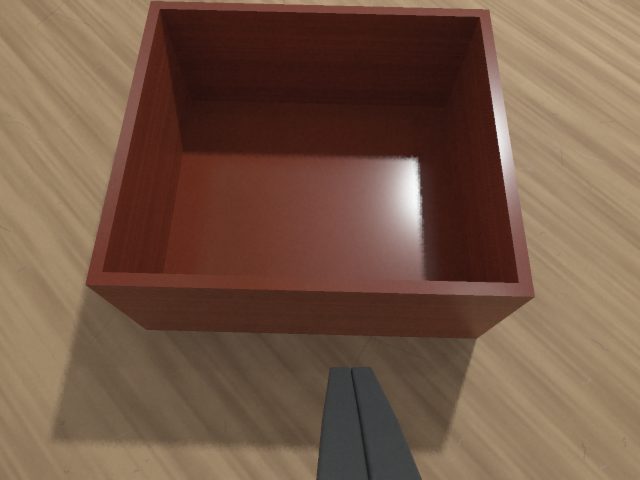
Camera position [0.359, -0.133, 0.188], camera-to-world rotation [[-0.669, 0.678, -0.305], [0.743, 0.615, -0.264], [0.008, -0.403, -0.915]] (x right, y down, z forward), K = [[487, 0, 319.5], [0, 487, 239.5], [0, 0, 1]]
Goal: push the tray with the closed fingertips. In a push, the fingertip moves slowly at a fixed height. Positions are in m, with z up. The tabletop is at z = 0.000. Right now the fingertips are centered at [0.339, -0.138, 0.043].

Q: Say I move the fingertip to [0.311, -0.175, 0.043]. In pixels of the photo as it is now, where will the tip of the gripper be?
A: [318, 241]

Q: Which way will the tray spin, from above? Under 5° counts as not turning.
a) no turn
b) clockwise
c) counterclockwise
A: a
